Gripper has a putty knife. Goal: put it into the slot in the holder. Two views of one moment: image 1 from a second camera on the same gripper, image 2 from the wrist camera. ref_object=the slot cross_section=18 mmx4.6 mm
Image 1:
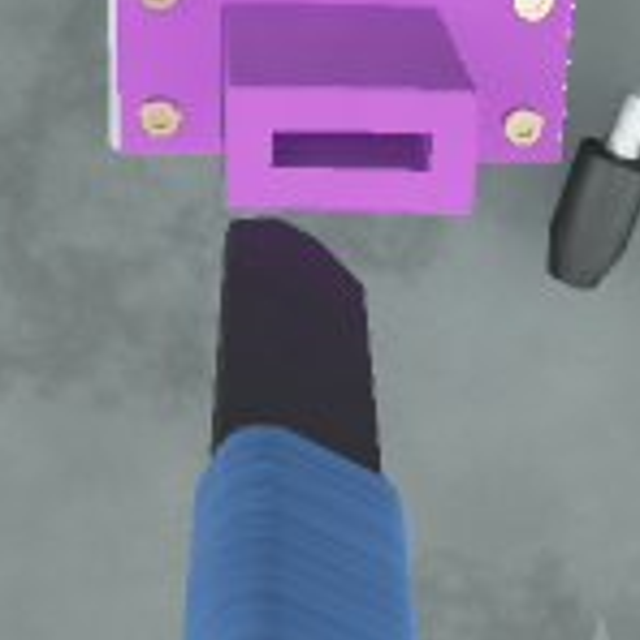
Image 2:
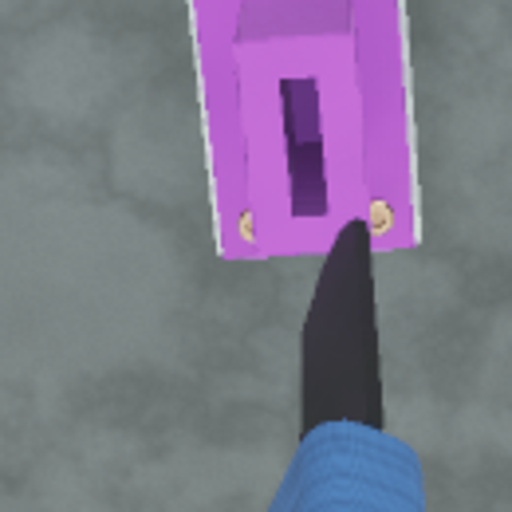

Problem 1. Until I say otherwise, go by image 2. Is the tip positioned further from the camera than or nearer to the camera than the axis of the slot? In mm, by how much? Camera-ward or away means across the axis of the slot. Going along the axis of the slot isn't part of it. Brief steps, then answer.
Image 2: tip at (333, 250), slot at (304, 148)
Image 1: tip at (294, 230), slot at (351, 150)
Let g be the gap along the axis, d the offset away from image 2's camera, and s the offset to the right in image 2
s ≈ 3.5 mm
In image 2 it looks 11.7 mm out along the axis: 0.29 g + 0.96 d - 0.03 s = 11.7
In image 1 it looks 7.0 mm out along the axis: 0.34 g - 0.31 d + 0.89 s = 7.0
Solving: g = 17.7 mm, d = 6.9 mm
So: 6.9 mm further

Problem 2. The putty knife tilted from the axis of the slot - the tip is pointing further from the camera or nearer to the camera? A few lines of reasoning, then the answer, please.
If it were straight, the putty knife would be seen about 20° from end-on
It's seen about 22° from end-on
Its tail end leans 22 - 20 = 2° further from the camera, so its tip points nearer to the camera
So: nearer

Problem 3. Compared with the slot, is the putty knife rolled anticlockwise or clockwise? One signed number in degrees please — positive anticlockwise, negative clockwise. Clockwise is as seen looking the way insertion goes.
-27
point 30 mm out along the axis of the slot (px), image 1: (375, 251)
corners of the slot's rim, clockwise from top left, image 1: (271, 129), (432, 134), (430, 171), (271, 167)
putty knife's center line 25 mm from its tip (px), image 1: (296, 330)
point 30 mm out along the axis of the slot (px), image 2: (302, 227)
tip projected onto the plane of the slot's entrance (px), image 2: (332, 202)
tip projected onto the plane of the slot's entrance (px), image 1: (286, 172)

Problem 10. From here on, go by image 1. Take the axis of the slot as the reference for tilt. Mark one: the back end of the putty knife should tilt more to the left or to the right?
right
